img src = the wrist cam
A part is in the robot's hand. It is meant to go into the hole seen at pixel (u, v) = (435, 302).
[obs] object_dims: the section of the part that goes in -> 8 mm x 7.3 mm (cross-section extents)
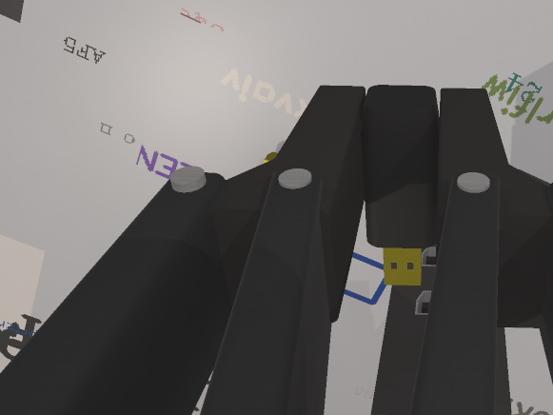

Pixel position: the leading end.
(403, 274)

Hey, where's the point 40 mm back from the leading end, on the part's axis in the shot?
(401, 115)

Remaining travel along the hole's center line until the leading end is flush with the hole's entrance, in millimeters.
12 mm

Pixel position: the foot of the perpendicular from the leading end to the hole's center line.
(434, 260)

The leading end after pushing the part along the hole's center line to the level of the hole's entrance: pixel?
(405, 317)

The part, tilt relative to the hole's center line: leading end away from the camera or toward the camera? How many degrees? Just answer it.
away, 3°

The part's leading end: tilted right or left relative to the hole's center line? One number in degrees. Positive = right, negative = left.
-1

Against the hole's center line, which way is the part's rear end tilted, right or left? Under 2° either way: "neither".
neither

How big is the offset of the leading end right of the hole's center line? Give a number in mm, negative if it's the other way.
-7

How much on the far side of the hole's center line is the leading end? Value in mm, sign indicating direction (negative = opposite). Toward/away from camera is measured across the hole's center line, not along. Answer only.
-5

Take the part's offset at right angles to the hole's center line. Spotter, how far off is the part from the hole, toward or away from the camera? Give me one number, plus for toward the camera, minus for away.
+5 mm
